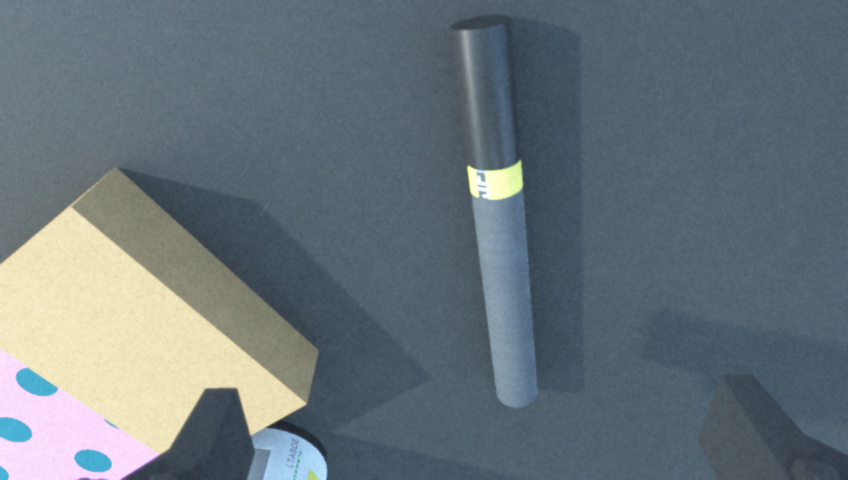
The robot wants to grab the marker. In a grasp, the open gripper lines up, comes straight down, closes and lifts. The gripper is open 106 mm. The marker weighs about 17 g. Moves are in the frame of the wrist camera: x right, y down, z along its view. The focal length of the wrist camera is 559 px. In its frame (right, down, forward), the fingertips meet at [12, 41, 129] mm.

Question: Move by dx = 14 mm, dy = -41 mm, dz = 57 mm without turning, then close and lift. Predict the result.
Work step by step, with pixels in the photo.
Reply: Open fingertips: [341, 243] and [660, 235]
Their height above the table: 7 mm
Way in: clear.
The fingers overlap it by 9 mm from their tips.
Width at the pads: 18 mm
Once gripped, the pads press on it head-on.
Weight: about 17 g
Center of mass: [502, 241], 0 mm horizontally from the middle of where it's gripped
The pads can hold that.
Answer: It's held firmly, and lifts cleanly.

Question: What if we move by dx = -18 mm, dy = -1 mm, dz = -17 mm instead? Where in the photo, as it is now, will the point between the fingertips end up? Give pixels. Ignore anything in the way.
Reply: [396, 436]

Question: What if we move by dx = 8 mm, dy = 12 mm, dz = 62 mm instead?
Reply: [482, 393]

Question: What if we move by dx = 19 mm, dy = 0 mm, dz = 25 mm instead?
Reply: [538, 387]
